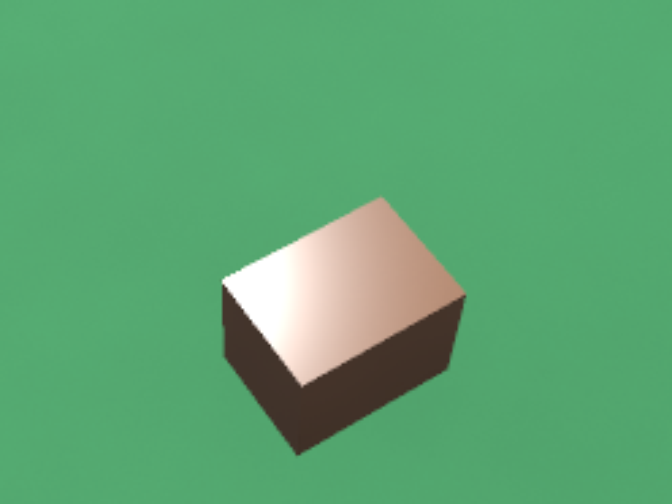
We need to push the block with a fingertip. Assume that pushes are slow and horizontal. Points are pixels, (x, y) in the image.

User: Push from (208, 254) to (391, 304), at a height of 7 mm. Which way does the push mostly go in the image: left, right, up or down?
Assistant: right

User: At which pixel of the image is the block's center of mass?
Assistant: (339, 326)

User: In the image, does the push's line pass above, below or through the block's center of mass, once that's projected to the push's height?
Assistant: Above it

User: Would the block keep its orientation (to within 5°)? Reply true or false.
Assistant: false
